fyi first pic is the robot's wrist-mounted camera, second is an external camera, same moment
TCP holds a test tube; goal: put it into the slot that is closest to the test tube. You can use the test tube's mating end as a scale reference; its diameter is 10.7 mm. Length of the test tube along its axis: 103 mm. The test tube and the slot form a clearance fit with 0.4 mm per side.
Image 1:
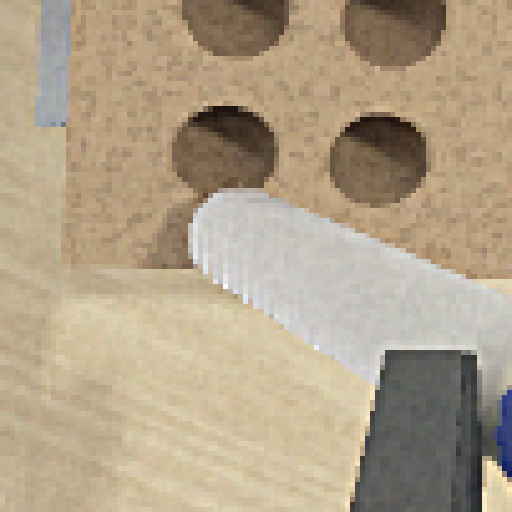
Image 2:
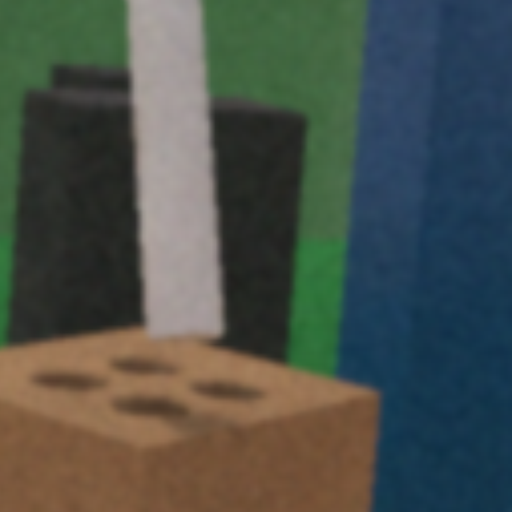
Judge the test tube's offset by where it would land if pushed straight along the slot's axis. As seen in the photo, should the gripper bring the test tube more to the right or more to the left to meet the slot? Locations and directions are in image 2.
It should bring it more to the left.
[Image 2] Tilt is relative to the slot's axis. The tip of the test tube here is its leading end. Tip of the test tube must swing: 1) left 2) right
1
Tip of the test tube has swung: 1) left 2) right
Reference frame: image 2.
2
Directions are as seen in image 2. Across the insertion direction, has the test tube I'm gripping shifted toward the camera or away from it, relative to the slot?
It has shifted toward the camera.
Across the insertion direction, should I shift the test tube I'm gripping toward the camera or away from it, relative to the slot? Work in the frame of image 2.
I should shift it away from the camera.
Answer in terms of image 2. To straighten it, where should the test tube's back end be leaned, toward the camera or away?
It should be leaned toward the camera.
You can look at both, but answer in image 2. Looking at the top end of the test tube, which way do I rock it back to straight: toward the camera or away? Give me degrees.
Toward the camera, 20°
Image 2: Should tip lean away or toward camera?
away
